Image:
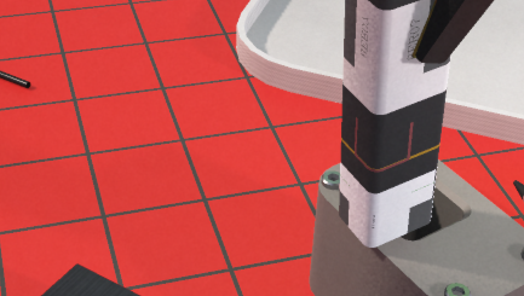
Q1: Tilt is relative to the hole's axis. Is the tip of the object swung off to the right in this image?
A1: Yes.

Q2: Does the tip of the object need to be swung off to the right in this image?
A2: No.

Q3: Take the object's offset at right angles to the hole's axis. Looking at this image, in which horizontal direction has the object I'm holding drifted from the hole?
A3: To the left.

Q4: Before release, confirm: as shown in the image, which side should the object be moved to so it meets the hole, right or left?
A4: Right

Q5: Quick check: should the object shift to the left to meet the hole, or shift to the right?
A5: It should shift to the right.

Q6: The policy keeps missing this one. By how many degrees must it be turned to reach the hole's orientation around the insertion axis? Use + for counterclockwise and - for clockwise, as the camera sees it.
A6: 5°

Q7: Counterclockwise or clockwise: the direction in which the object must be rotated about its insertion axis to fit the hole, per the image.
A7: counterclockwise

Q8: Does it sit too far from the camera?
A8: No.

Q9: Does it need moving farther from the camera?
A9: Yes.

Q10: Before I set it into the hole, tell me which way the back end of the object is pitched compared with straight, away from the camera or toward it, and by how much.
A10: Toward the camera by 4°

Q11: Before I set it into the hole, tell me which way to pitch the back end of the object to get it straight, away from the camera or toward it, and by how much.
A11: Away from the camera by 4°
